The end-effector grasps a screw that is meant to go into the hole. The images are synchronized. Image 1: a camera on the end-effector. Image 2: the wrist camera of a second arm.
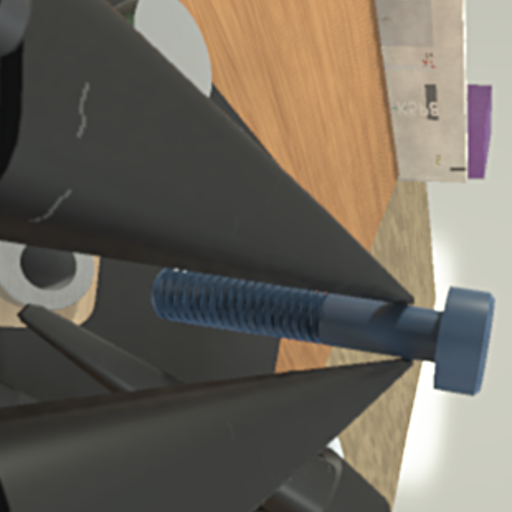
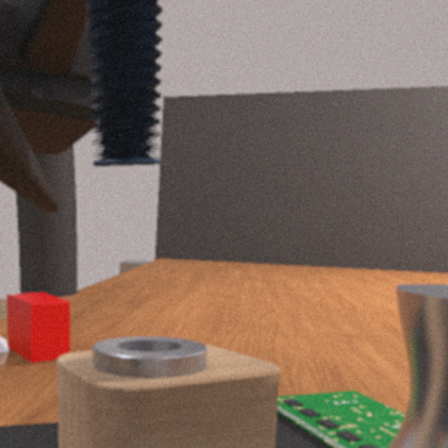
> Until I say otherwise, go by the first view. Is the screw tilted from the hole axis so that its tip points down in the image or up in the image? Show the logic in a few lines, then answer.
Tip at (168, 292)
50 mm back along its center line: (334, 320)
If it were straight, that would be at (326, 301)
The difference has a component of 19.1 px down in the image
At about 3.53 px/mm, that's 19.1 / 3.53 = 5.4 mm
Its rear end leans asin(5.4 / 50) = 6° that way, so its tip points up in the image
Final answer: Up
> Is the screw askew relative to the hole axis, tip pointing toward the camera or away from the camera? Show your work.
Tip at (168, 292)
50 mm back along its center line: (334, 320)
If it were straight, that would be at (326, 301)
The difference has a component of 11.4 px away from the camera
At about 1.65 px/mm, that's 11.4 / 1.65 = 6.9 mm
Its rear end leans asin(6.9 / 50) = 8° that way, so its tip points toward the camera
Final answer: Toward
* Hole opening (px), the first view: (50, 264)
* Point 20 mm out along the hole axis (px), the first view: (104, 267)
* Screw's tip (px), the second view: (126, 165)
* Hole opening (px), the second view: (149, 345)
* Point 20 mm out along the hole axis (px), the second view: (150, 264)
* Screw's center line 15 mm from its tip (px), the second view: (125, 91)
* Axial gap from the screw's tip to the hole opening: 42.0 mm
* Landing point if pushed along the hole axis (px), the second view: (126, 347)
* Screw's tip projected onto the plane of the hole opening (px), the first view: (49, 286)
